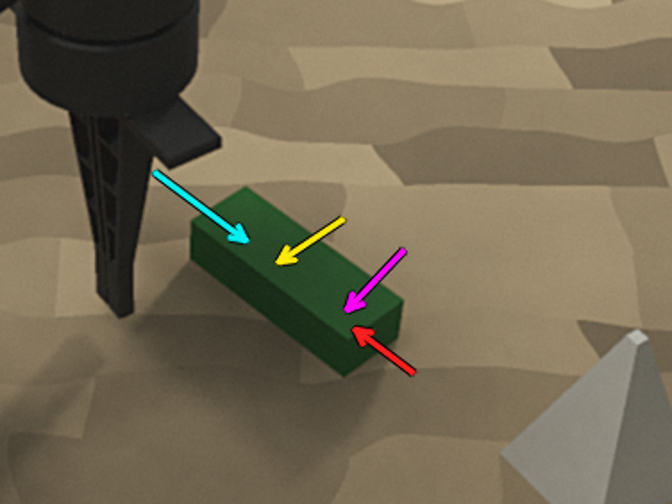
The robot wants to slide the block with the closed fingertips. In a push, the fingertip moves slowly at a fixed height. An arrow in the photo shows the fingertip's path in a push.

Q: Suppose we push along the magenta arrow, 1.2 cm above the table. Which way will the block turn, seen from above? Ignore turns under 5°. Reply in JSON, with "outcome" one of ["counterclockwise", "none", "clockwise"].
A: {"outcome": "clockwise"}
